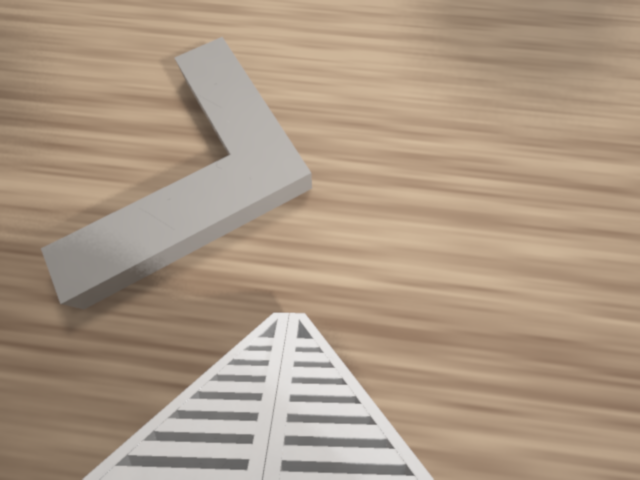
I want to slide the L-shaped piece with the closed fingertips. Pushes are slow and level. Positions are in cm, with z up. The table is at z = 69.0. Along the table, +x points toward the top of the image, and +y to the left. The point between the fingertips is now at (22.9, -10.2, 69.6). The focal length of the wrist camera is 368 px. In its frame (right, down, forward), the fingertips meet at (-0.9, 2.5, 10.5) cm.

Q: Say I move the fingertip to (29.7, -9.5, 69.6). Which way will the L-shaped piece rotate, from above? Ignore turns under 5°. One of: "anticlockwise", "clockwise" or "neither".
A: anticlockwise

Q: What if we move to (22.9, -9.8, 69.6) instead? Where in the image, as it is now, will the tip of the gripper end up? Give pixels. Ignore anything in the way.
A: (276, 329)

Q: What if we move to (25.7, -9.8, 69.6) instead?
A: (276, 238)
